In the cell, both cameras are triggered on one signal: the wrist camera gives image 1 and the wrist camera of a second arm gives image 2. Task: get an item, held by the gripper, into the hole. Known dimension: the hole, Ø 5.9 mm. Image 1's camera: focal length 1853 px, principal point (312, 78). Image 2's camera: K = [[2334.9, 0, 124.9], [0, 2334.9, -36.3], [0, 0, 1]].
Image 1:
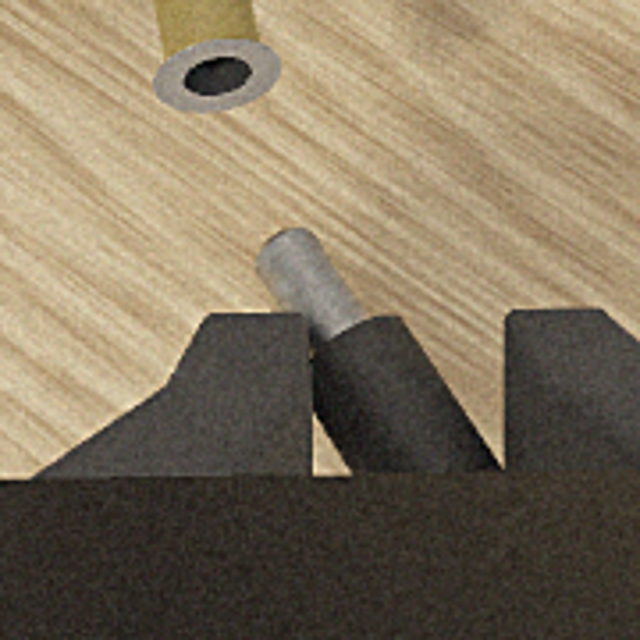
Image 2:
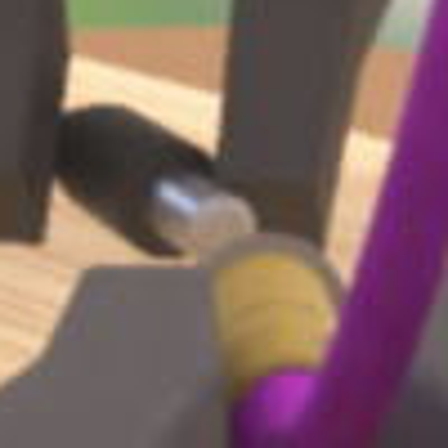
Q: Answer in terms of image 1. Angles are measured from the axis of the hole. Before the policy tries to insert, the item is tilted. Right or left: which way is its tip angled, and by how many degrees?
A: Left, 19 degrees
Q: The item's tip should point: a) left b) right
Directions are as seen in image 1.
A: b
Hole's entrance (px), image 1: (217, 76)
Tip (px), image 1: (278, 243)
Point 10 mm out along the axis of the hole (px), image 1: (237, 177)
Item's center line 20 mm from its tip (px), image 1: (413, 450)
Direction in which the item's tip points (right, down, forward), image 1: [-0.50, -0.72, 0.48]
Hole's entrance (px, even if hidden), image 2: (267, 313)
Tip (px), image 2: (225, 234)
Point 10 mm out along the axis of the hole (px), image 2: (258, 274)
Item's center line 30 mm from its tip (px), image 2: (95, 150)
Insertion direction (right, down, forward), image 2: [0.00, 0.13, -0.99]
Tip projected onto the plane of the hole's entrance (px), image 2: (235, 297)
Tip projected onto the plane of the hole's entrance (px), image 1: (241, 65)
